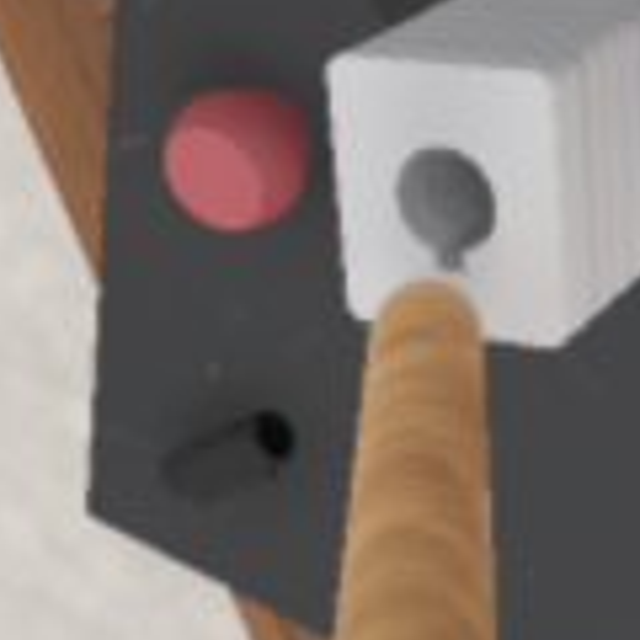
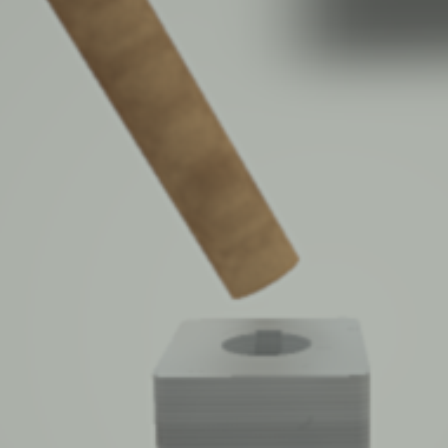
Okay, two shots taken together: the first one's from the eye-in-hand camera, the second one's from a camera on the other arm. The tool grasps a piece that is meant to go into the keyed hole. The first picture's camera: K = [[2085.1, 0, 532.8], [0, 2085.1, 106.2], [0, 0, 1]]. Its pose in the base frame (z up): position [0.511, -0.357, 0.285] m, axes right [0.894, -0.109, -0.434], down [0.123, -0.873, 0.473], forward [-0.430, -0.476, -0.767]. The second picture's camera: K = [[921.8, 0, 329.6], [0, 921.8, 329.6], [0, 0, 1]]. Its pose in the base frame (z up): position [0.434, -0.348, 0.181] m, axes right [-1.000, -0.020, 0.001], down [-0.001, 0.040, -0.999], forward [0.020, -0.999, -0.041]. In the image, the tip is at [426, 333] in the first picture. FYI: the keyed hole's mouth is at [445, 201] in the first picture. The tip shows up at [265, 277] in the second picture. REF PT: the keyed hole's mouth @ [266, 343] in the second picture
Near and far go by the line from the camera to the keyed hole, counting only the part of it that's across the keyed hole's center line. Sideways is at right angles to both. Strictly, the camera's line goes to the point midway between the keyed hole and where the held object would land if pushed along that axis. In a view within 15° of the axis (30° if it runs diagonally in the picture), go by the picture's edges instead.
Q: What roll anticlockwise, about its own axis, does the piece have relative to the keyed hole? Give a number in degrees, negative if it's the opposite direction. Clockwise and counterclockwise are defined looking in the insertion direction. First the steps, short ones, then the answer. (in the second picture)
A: Across its tip, its midline runs from [233, 299] to [296, 256]
Matched to the keyed hole, that would run from [231, 296] to [299, 258]
So it's rolled about 22° anticlockwise
So: 22

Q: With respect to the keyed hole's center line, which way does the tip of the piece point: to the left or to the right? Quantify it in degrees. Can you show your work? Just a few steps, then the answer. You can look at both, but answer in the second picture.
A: Tip at [265, 277]
20 mm back along its center line: [157, 98]
If it were straight, that would be at [261, 69]
The difference has a component of 104.4 px to the left
At about 10.7 px/mm, that's 104.4 / 10.7 = 9.8 mm
Its rear end leans asin(9.8 / 20) = 29° that way, so its tip points to the right
So: 29 deg right

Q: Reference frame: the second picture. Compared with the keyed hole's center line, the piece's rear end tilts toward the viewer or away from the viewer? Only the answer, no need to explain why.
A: Toward

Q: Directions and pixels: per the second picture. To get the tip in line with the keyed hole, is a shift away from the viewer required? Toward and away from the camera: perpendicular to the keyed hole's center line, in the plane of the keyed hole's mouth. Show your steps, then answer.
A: The second picture: tip at [265, 277], keyed hole at [266, 343]
The first picture: tip at [426, 333], keyed hole at [445, 201]
Let g be the gap along the axis, d the offset away from the second picture's camera, and s the offset to the right in the second picture
s ≈ 0.0 mm
In the second picture it looks 6.6 mm out along the axis: 0.97 g + 0.26 d = 6.6
In the first picture it looks 7.0 mm across the axis (down is positive): 0.85 d - 0.53 s = 7.0
Solving: g = 4.6 mm, d = 8.2 mm
So: No

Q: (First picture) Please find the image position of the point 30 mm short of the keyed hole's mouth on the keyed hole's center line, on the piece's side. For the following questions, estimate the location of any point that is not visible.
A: [203, 364]

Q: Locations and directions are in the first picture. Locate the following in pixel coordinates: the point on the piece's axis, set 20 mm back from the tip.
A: [422, 436]

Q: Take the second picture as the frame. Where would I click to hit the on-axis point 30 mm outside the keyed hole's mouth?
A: [259, 0]

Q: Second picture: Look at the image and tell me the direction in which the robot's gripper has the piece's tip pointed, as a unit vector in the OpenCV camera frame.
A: [0.49, 0.82, 0.30]

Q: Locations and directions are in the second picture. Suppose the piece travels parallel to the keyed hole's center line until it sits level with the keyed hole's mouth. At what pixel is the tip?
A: [266, 322]

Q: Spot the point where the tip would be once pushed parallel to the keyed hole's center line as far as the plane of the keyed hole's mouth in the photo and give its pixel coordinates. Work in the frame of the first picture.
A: [457, 308]

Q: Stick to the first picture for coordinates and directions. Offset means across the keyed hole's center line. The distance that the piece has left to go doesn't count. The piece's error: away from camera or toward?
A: Away from the camera.

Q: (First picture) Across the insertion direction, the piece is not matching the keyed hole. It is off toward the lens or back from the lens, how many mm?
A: Back from the lens, 4.7 mm.
